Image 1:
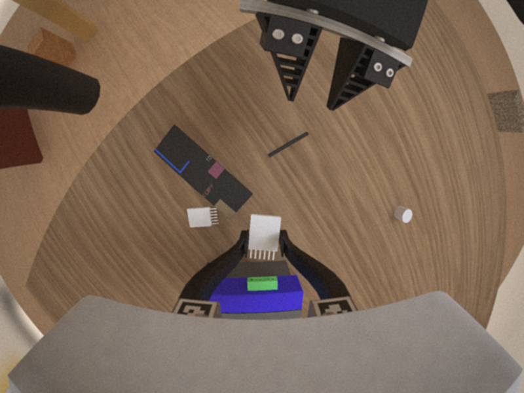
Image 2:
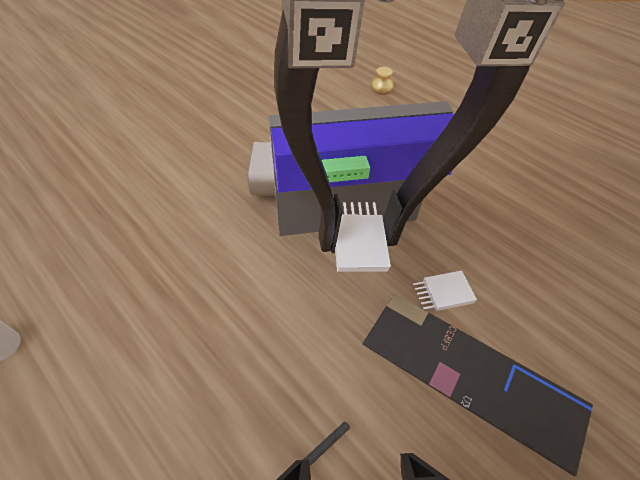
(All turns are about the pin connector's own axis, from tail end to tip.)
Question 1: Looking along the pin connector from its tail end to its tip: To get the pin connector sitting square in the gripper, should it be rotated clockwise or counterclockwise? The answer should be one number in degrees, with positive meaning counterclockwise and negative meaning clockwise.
0

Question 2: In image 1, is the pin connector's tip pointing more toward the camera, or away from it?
away

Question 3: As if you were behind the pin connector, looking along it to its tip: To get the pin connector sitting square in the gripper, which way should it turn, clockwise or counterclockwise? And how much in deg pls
0 deg
